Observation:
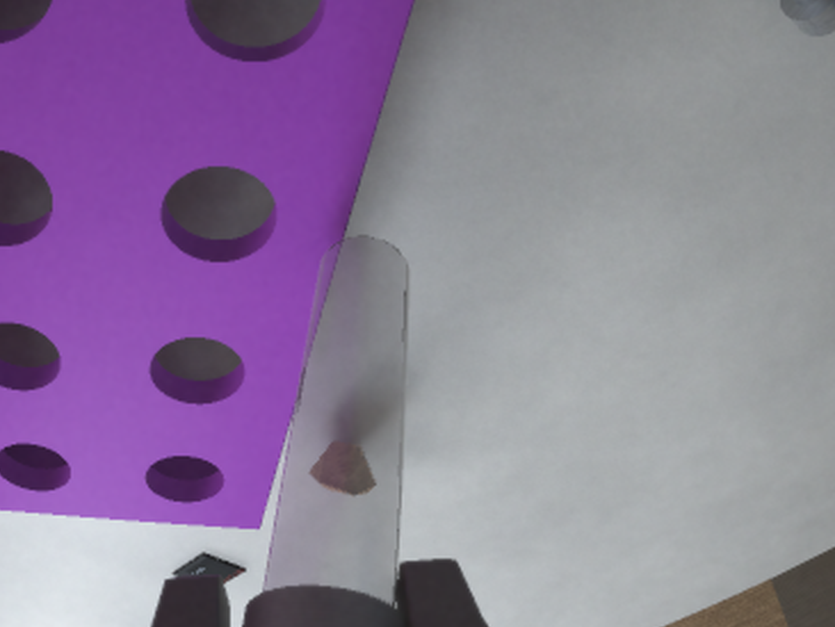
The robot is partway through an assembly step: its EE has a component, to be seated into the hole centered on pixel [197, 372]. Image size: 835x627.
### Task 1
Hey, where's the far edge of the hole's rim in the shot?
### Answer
[202, 404]
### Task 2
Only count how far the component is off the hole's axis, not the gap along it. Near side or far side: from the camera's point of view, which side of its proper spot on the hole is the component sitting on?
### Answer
Near side
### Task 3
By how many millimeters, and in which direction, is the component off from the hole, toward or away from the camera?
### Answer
27.0 mm toward the camera
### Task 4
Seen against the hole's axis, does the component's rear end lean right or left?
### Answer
Left
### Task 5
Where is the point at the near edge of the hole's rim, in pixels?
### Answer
[191, 337]
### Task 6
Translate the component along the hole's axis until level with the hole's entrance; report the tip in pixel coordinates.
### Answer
[361, 254]
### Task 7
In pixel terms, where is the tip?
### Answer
[364, 269]
